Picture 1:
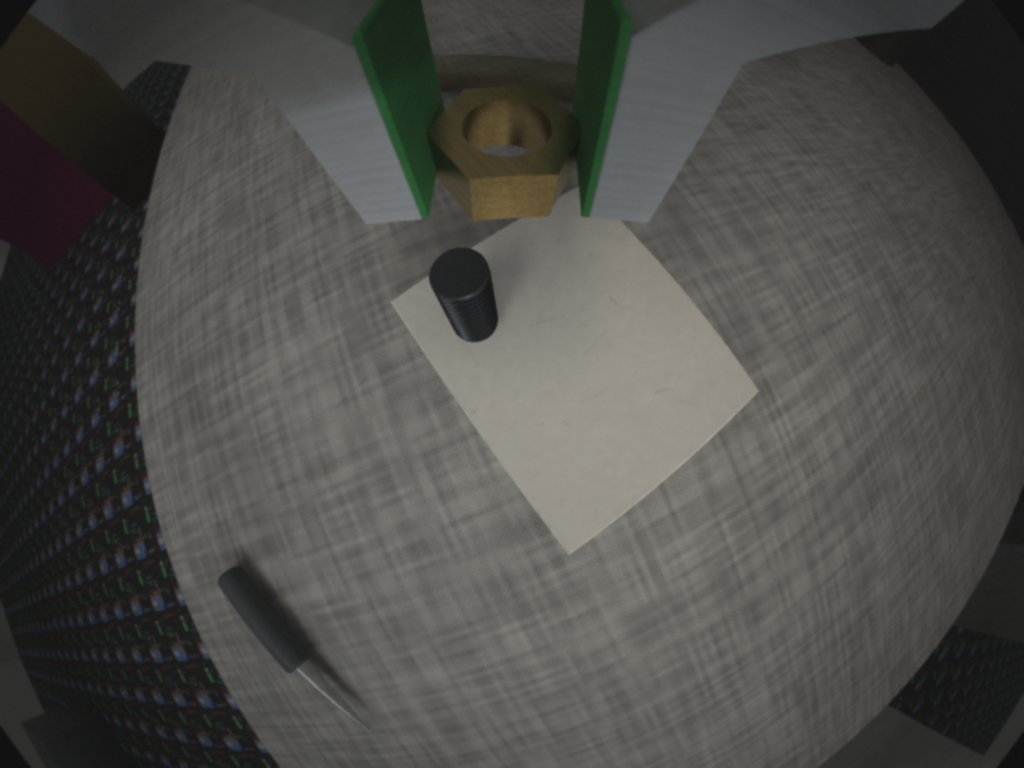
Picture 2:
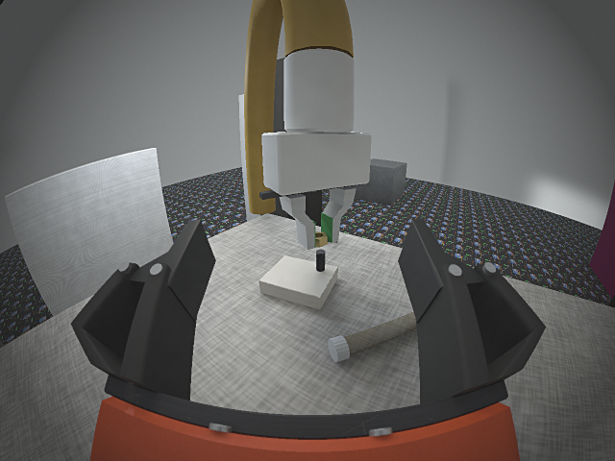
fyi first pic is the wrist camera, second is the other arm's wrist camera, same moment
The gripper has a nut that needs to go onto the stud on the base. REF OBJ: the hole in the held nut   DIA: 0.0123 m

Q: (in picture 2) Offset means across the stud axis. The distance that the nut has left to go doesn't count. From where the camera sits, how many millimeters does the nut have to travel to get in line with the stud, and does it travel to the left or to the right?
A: 2.8 mm, to the right
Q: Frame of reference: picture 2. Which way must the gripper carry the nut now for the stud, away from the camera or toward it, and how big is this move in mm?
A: Away from the camera, 12.9 mm.
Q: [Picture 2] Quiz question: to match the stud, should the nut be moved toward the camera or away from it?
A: Away from it
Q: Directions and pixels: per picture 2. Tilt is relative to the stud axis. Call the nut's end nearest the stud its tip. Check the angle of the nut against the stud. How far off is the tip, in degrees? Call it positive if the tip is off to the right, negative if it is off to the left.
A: +5°
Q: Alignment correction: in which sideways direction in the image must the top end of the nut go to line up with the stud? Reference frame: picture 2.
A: Right
